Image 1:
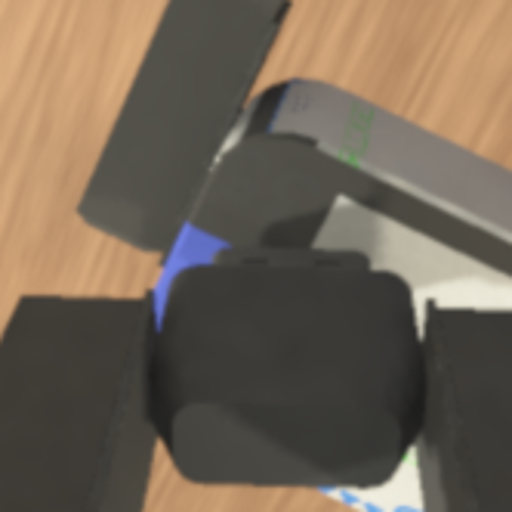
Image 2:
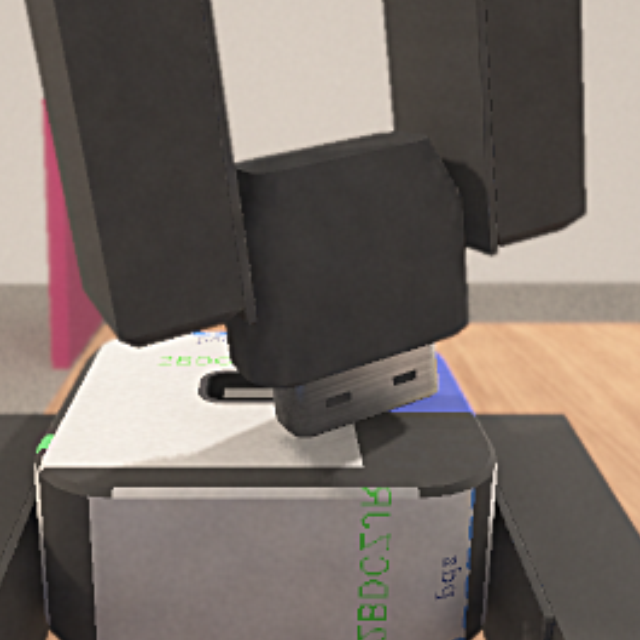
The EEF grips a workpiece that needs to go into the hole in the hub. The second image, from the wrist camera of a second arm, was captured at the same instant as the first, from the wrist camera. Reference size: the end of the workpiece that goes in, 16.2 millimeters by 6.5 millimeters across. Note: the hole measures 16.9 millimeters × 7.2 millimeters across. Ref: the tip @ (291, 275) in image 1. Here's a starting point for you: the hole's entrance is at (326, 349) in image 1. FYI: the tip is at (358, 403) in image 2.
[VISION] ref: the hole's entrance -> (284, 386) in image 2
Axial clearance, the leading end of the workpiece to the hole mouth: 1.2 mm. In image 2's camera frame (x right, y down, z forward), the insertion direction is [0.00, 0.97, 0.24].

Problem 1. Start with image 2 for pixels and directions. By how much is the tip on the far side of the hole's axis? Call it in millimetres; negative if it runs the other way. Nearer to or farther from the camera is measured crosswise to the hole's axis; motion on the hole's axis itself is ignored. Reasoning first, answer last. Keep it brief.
Image 2: tip at (358, 403), hole at (284, 386)
Image 1: tip at (291, 275), hole at (326, 349)
Let g be the gap along the axis, d the offset away from image 2's camera, and s the offset to the right in image 2
s ≈ 7.5 mm
In image 2 it looks -1.6 mm out along the axis: 0.91 g + 0.41 d - 0.02 s = -1.6
In image 1 it looks -6.3 mm out along the axis: 0.57 g + 0.78 d - 0.27 s = -6.3
Solving: g = 1.3 mm, d = -6.4 mm
Answer: -6.4

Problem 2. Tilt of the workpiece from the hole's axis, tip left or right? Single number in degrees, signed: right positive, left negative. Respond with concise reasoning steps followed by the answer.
Tip at (358, 403)
20 mm back along its center line: (336, 206)
If it were straight, that would be at (364, 203)
The difference has a component of 27.6 px left
At about 10.93 px/mm, that's 27.6 / 10.93 = 2.5 mm
Its rear end leans asin(2.5 / 20) = 7° that way, so its tip points right
Answer: 7

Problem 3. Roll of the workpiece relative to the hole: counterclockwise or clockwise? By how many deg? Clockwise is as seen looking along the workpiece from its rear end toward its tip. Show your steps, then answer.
Across its tip, its midline runs from (283, 428) to (427, 380)
Matched to the hole, that would run from (276, 413) to (440, 394)
So it's rolled about 23° counterclockwise
Answer: Counterclockwise, 23°

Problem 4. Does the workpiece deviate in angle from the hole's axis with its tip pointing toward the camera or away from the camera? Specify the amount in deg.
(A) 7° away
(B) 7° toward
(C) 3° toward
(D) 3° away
D
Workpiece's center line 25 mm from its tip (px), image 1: (286, 445)
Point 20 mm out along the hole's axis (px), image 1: (299, 483)
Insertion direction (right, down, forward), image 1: [0.14, -0.32, 0.94]
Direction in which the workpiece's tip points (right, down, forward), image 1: [0.01, -0.35, 0.94]
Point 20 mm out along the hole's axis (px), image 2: (285, 201)
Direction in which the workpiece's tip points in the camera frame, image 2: [0.13, 0.95, 0.27]
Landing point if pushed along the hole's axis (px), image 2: (358, 415)
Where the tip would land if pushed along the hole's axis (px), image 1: (292, 269)

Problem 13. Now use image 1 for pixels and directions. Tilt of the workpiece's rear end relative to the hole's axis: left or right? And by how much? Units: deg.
Right, 8°
